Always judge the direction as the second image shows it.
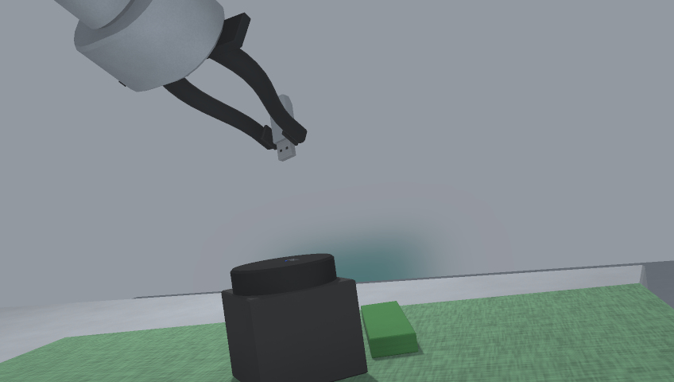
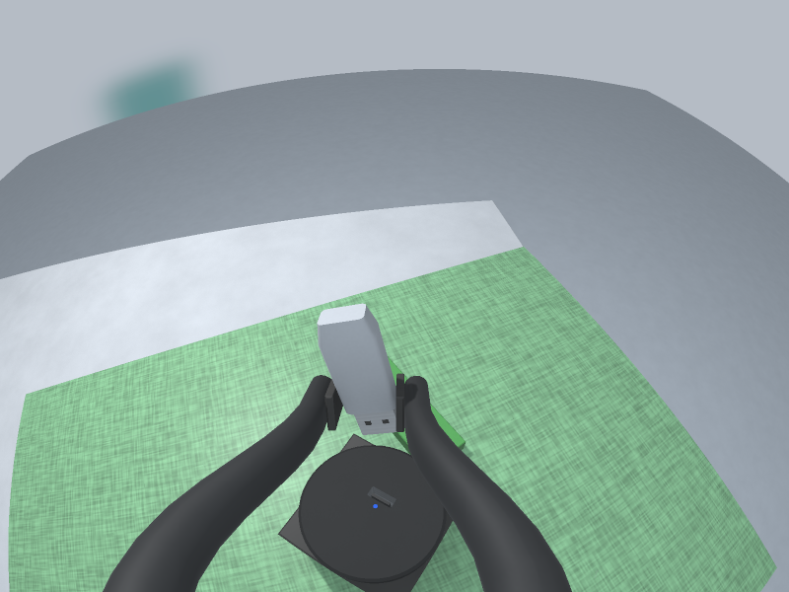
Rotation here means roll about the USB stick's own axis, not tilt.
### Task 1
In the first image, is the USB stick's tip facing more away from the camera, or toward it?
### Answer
toward
